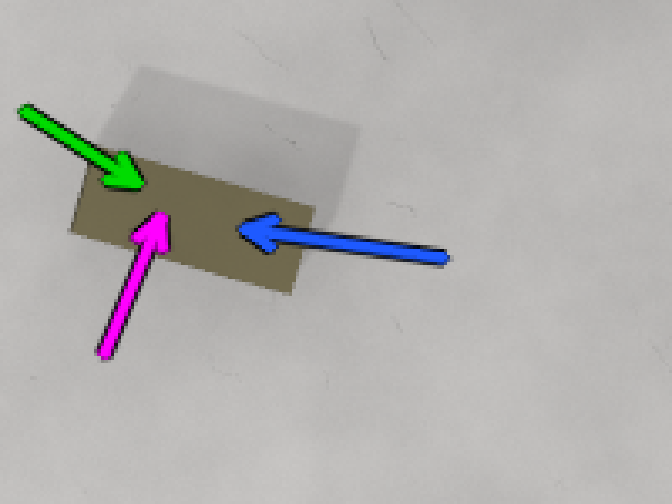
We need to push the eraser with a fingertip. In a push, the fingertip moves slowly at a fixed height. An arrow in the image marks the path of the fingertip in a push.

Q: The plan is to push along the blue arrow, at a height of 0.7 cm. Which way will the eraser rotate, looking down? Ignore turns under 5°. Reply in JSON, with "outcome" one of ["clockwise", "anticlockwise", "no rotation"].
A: {"outcome": "no rotation"}
